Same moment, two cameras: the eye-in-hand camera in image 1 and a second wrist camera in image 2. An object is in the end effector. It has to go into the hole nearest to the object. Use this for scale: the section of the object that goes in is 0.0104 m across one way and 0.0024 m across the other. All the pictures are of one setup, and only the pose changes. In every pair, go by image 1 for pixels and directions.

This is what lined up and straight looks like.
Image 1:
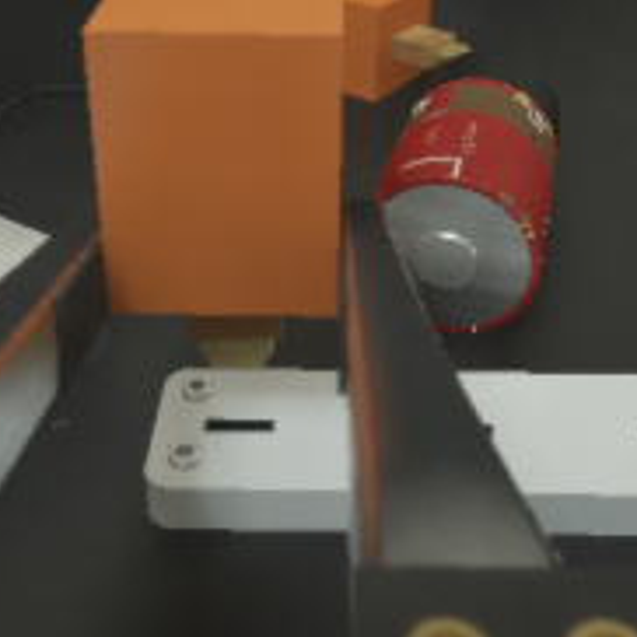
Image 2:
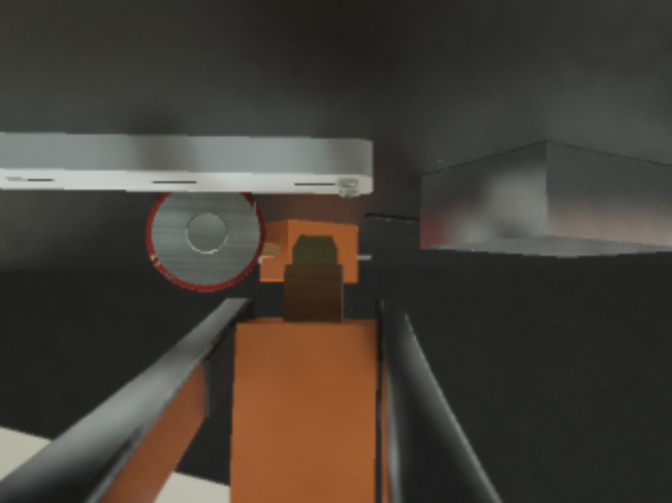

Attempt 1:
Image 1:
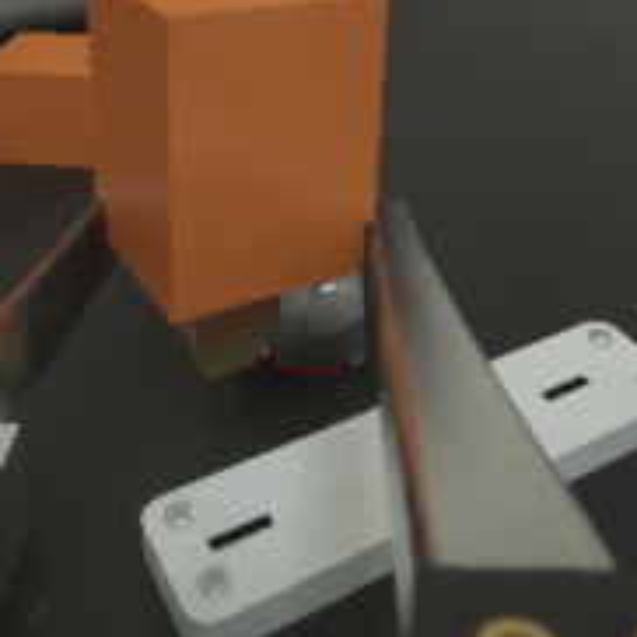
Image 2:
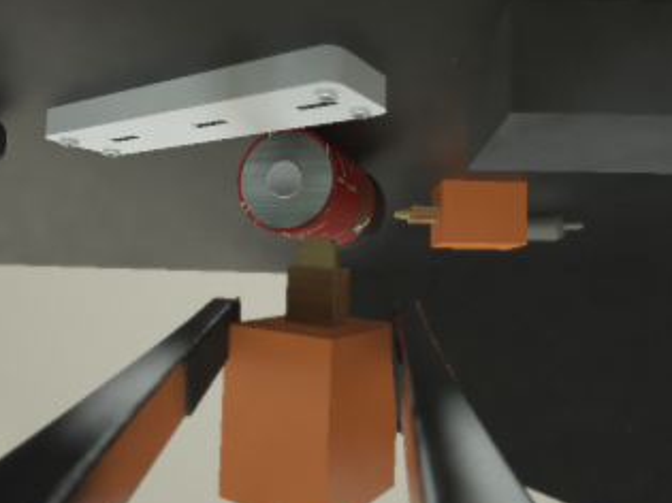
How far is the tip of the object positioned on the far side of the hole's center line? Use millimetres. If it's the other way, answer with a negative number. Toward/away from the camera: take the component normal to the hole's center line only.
2.5
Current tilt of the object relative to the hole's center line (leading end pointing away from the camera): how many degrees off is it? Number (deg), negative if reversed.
-5
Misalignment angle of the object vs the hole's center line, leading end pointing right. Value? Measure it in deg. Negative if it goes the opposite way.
-2
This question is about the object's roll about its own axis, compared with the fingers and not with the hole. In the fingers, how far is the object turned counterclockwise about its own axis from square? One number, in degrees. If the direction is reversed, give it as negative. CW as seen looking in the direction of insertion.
31
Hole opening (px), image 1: (241, 532)

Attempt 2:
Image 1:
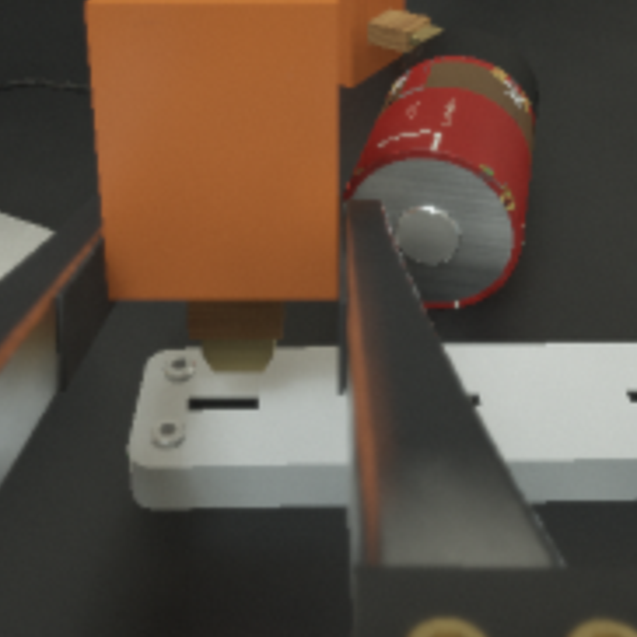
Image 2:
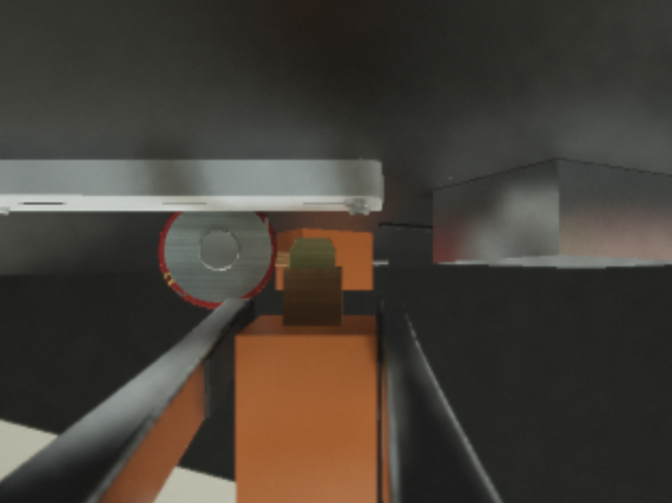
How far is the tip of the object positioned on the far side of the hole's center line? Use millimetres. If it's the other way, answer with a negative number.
-2.1
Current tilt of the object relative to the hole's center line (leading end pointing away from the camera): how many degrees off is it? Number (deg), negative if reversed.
-6
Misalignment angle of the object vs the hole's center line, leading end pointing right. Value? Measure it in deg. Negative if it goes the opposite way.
0
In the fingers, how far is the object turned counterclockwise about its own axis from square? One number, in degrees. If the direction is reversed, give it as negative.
0
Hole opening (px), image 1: (223, 403)
